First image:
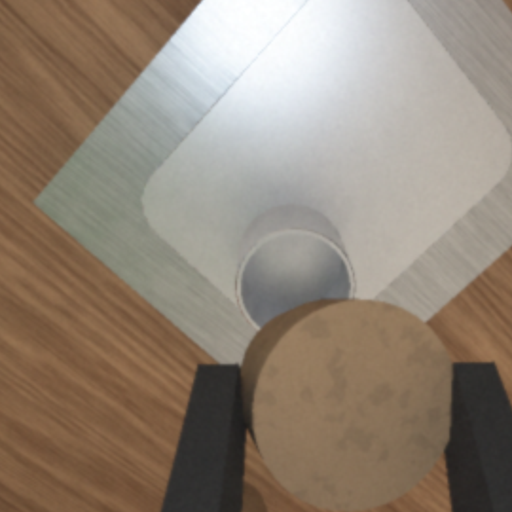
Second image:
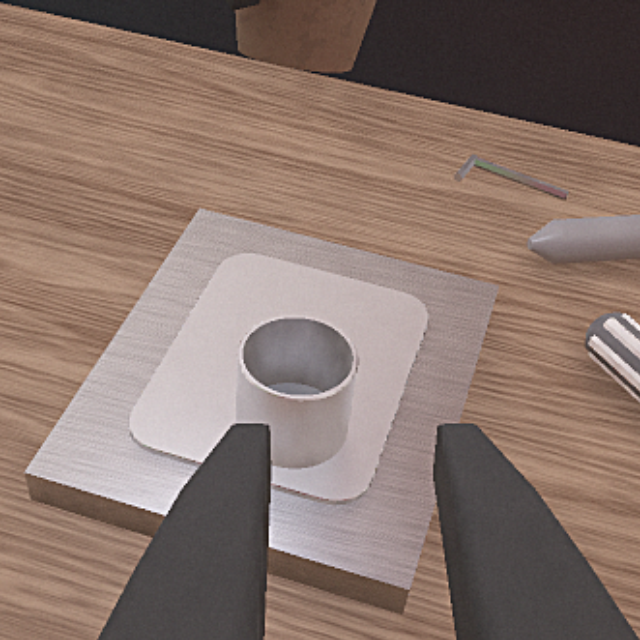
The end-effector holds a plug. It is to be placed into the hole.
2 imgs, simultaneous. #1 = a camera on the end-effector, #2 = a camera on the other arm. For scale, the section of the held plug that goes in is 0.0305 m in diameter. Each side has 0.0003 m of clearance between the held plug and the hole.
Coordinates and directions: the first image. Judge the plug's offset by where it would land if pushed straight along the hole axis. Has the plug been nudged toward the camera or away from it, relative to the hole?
Toward it
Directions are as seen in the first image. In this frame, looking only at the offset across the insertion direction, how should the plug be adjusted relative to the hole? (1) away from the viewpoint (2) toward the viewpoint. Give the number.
1
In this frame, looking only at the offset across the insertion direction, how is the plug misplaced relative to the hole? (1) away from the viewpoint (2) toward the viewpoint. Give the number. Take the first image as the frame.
2
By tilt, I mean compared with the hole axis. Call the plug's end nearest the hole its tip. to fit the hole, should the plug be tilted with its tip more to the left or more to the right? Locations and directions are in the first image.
right
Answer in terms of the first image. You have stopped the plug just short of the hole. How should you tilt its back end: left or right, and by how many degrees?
Left, 14.5°
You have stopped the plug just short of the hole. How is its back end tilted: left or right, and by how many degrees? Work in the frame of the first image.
Right, 14.5°
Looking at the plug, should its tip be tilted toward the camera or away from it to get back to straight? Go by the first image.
toward
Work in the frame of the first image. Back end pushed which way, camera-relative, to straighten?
Away from the camera.
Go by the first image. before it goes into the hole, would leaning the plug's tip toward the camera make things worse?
no
